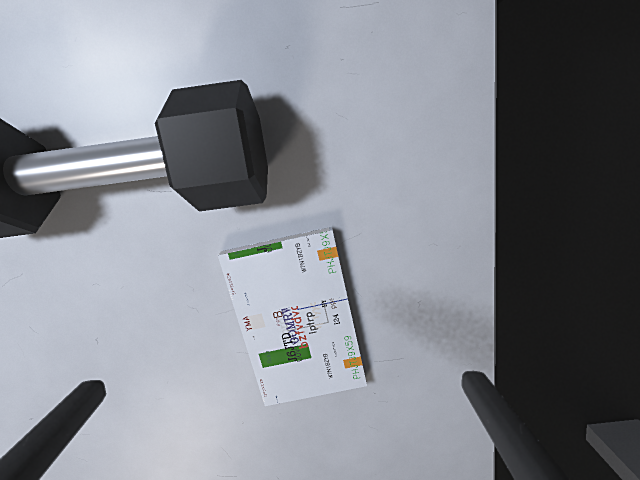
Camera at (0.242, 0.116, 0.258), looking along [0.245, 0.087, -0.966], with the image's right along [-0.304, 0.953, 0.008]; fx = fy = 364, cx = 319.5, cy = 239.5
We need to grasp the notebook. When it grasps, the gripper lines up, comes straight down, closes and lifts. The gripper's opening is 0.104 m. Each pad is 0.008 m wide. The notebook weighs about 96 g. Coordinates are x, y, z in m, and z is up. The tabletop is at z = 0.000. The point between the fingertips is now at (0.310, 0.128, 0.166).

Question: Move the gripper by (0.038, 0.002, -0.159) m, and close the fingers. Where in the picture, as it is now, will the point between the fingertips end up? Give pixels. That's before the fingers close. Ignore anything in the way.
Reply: (291, 289)

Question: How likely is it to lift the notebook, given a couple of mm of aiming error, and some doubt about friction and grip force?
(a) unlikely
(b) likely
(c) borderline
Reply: b
